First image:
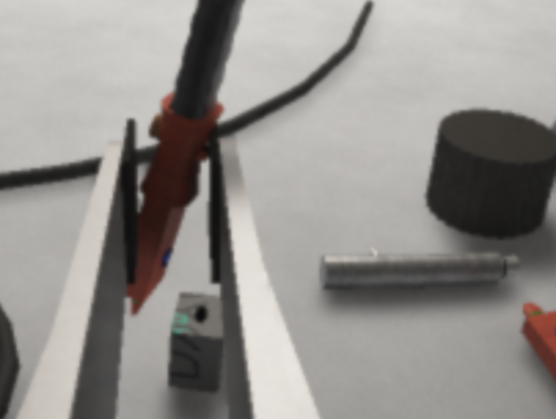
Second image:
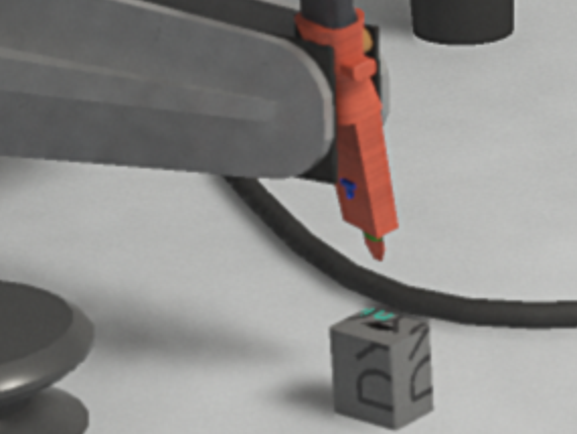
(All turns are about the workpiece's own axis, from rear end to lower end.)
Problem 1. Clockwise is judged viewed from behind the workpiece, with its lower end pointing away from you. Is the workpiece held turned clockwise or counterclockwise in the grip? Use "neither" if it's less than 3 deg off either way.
clockwise
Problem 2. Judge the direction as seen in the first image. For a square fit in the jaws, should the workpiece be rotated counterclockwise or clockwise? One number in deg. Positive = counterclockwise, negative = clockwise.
22
